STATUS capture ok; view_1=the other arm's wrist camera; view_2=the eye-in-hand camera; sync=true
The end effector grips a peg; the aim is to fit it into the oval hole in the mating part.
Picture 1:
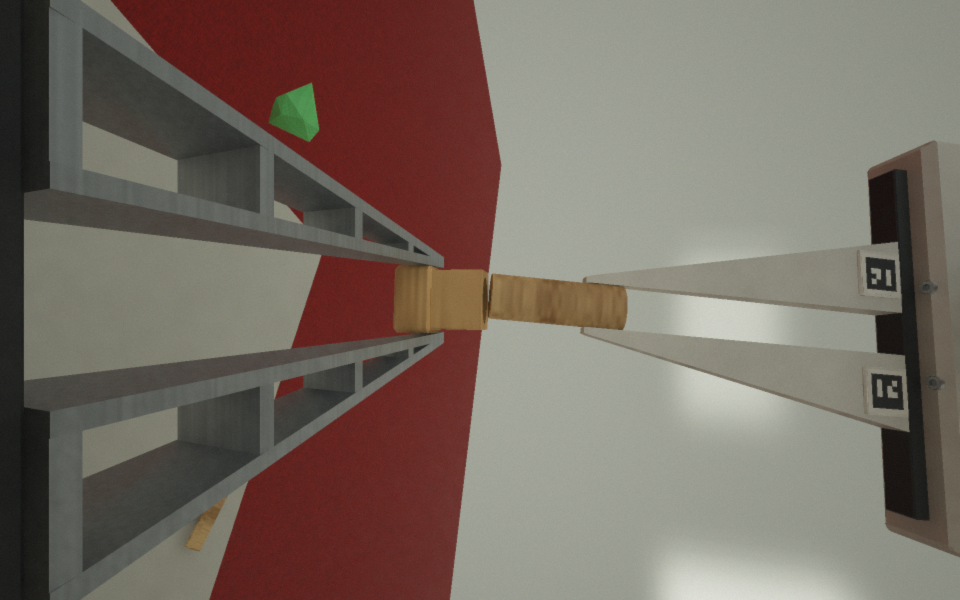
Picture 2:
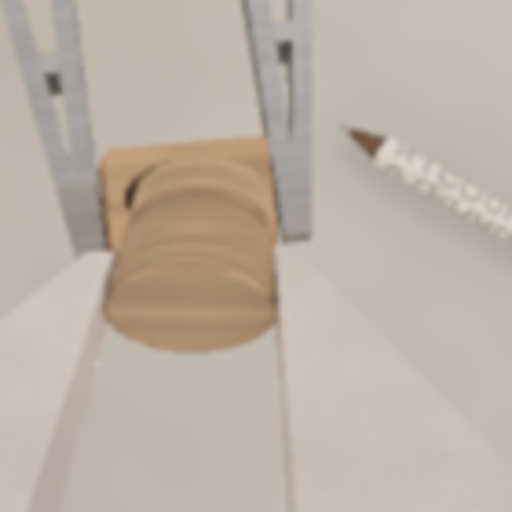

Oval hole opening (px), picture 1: (484, 300)
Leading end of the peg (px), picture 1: (489, 295)
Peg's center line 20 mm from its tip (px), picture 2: (199, 233)
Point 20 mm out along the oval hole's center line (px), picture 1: (543, 301)
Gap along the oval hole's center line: 1.7 mm
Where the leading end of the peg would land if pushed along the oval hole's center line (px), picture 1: (484, 295)
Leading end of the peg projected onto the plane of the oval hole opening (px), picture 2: (203, 191)
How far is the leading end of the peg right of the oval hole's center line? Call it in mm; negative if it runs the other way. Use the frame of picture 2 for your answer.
1.6
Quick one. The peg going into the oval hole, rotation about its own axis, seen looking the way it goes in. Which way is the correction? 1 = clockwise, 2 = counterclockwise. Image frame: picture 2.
2
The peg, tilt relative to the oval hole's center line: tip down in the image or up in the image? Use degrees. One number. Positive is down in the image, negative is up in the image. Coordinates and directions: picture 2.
-17
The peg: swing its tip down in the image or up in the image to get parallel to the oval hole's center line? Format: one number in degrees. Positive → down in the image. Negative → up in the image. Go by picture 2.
17
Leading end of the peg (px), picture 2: (203, 190)
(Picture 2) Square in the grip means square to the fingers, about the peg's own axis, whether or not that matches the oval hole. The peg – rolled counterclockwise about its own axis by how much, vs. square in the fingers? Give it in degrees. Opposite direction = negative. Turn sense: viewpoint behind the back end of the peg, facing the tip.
0
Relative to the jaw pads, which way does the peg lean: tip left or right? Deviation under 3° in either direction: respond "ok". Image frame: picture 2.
ok
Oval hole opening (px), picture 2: (190, 193)
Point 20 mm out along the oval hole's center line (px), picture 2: (192, 180)
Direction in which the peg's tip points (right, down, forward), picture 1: [-0.99, -0.10, -0.09]
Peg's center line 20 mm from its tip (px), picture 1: (546, 301)
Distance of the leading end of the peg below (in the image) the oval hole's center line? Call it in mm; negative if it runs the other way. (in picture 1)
-1.7
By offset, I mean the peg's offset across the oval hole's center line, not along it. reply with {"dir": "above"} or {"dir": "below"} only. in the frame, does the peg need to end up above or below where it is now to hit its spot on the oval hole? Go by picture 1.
{"dir": "below"}
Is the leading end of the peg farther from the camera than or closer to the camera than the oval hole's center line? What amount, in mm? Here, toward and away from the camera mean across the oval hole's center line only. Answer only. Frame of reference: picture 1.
0.0 mm
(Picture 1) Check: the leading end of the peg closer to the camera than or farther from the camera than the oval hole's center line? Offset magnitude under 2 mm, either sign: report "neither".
neither
